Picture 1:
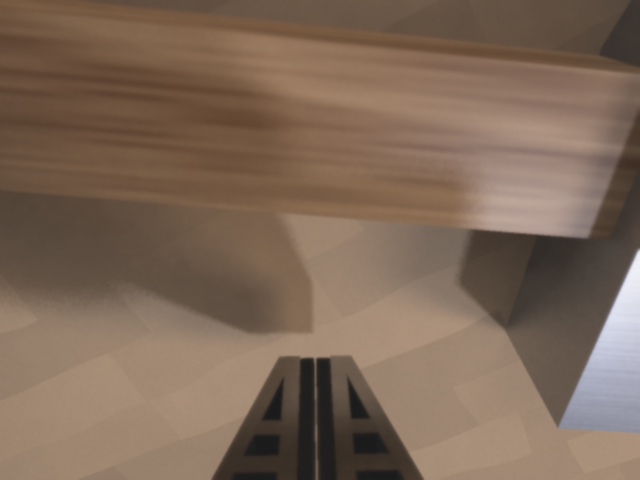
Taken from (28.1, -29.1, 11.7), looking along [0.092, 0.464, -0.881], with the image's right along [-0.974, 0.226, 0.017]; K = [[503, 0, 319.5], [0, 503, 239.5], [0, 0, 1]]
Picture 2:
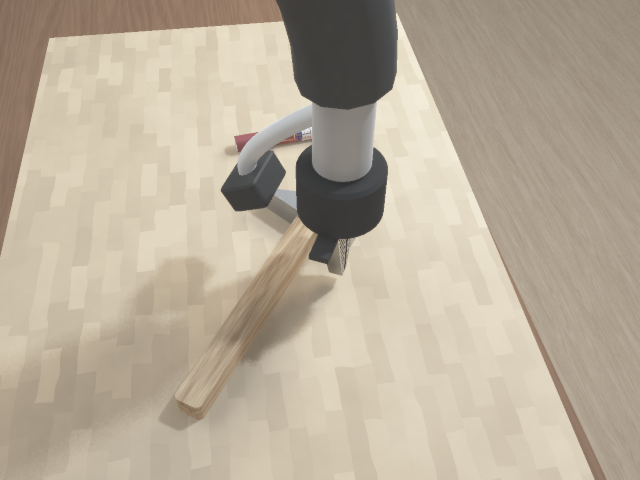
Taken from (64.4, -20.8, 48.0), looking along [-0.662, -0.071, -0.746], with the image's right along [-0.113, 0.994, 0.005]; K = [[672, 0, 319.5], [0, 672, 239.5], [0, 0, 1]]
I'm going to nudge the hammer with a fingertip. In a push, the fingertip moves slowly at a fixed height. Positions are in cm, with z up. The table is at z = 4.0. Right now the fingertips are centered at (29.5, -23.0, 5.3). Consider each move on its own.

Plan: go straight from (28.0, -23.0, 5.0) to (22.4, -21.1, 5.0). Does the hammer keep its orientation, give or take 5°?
No.

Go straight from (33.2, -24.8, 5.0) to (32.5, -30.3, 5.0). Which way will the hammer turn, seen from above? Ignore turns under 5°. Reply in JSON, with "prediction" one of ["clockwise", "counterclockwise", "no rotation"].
{"prediction": "clockwise"}

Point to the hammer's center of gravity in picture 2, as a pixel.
(310, 225)

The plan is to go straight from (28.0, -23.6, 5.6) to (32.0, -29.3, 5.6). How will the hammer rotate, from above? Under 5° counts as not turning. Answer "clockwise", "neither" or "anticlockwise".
clockwise

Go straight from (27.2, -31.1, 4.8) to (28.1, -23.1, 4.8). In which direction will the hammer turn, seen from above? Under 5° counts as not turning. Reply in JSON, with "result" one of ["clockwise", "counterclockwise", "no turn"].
{"result": "counterclockwise"}

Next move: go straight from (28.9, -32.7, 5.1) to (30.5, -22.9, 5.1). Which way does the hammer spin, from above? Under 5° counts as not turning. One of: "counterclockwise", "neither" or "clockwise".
counterclockwise
